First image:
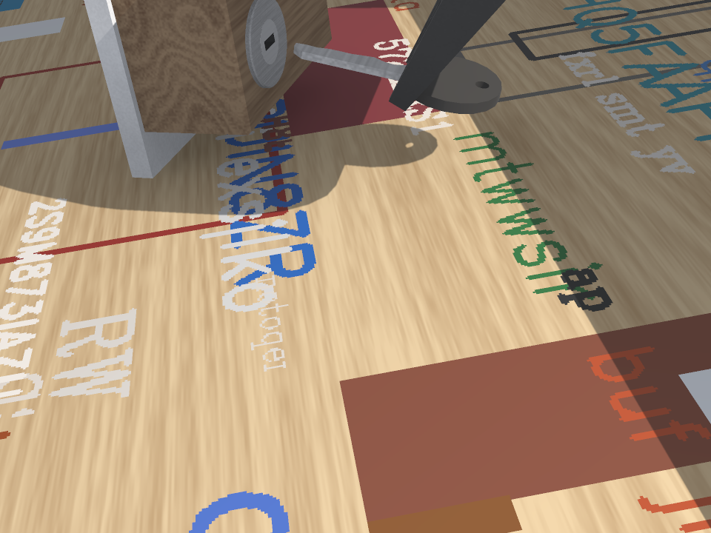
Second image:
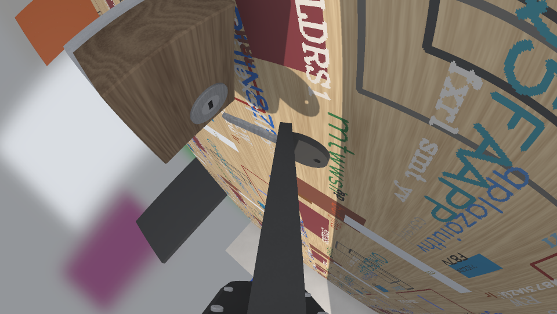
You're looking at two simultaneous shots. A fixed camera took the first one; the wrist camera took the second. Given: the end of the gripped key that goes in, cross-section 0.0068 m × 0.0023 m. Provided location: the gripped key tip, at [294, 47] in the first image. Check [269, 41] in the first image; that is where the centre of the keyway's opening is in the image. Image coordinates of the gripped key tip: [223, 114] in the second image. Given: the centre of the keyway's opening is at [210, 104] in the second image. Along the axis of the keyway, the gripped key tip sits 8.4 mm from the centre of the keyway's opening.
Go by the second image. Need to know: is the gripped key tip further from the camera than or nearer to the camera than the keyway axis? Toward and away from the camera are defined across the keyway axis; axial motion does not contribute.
further
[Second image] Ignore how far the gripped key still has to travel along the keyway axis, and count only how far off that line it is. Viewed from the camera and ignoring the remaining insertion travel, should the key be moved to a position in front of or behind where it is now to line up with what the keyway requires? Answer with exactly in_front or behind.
in_front
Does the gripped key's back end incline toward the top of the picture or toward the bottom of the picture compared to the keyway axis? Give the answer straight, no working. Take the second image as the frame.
up
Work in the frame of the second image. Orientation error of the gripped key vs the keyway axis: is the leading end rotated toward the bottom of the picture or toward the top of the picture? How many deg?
down, 15.7°
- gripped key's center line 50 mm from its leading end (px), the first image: [465, 86]
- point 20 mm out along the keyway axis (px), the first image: [334, 41]
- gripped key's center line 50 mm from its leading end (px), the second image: [310, 154]
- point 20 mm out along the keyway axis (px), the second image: [237, 128]
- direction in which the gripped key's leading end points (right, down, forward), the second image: [-0.90, -0.42, 0.07]
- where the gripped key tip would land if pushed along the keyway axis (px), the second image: [212, 105]
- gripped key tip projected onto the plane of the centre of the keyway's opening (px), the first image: [267, 47]
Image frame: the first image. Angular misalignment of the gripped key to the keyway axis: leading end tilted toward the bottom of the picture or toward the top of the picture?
up
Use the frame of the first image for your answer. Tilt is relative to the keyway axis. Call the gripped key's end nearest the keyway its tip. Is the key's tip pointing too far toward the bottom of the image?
No
